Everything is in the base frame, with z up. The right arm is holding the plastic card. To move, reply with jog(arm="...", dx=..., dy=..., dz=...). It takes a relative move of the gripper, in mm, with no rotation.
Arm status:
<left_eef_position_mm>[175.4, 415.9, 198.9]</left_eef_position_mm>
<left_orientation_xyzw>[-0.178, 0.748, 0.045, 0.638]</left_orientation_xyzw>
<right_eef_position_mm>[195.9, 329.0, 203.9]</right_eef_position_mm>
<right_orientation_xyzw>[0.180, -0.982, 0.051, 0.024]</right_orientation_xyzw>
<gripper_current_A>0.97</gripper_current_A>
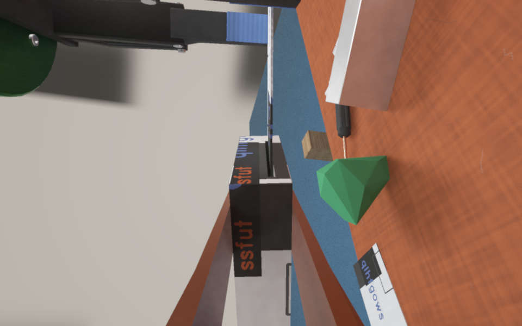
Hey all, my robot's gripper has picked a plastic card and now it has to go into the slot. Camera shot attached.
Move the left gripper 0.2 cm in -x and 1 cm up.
jog(arm="left", dx=-2.0, dy=0.0, dz=10.0)
